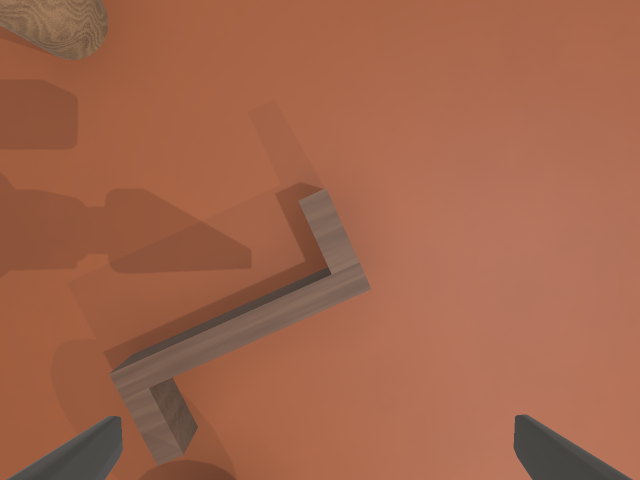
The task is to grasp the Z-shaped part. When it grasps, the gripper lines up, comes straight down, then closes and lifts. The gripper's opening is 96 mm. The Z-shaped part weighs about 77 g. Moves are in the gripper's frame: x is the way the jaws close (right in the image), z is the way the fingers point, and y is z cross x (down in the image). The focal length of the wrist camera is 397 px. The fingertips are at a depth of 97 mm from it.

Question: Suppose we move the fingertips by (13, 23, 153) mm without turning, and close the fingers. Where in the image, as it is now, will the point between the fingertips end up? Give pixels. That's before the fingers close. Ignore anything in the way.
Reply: (339, 325)

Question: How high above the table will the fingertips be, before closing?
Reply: 9 mm

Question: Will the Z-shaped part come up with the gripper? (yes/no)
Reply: no

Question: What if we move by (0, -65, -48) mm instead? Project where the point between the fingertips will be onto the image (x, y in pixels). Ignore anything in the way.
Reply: (318, 121)
